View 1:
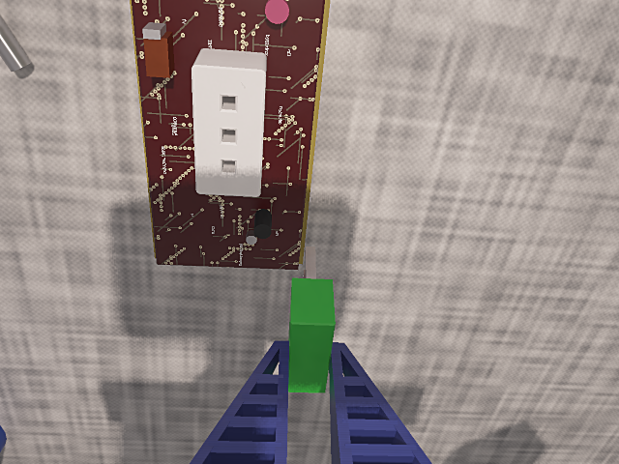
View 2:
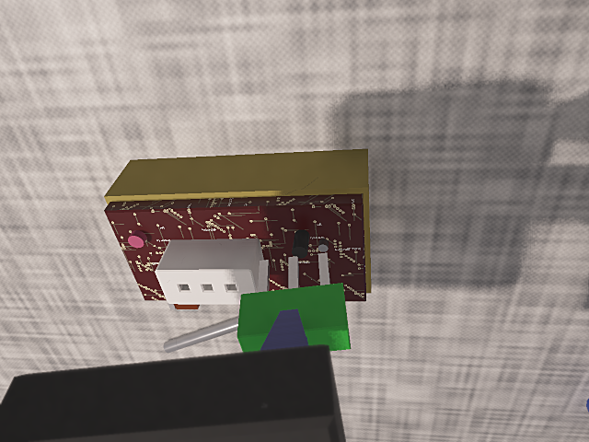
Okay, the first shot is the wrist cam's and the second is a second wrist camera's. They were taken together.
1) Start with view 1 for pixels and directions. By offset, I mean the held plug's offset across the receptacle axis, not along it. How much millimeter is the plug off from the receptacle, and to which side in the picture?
20.2 mm to the right
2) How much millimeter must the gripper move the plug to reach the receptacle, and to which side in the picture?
20.2 mm to the left
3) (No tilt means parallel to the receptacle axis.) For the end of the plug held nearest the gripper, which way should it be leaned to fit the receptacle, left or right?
right
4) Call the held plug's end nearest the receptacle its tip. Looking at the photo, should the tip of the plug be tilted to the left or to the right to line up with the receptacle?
To the left.
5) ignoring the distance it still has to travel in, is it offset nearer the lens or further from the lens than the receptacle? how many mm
further from the lens, 32.8 mm
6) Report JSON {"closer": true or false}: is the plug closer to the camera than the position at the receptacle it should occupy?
{"closer": false}
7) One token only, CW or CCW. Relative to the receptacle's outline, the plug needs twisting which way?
CW
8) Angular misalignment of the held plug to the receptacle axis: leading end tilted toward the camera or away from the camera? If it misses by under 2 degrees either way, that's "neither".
Toward
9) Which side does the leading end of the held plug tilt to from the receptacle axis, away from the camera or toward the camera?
Toward
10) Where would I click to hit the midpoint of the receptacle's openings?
(228, 136)
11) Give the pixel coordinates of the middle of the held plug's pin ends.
(308, 273)
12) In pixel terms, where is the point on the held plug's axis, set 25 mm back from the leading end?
(309, 353)
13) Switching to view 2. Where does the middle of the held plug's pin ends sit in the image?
(293, 259)
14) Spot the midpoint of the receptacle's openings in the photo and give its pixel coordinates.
(207, 288)
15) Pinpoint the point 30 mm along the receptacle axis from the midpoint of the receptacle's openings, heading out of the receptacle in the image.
(180, 367)
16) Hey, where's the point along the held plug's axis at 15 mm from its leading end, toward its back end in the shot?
(294, 302)
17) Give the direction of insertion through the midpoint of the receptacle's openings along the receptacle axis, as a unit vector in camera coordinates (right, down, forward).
[0.11, -0.62, 0.77]
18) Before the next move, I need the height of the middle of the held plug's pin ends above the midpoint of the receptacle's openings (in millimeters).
9.7 mm
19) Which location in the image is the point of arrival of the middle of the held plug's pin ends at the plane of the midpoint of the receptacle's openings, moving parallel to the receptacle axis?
(297, 236)
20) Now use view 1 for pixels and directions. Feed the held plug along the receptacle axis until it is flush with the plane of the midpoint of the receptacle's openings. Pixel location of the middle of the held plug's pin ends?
(306, 251)
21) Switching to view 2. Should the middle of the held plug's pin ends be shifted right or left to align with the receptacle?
Left
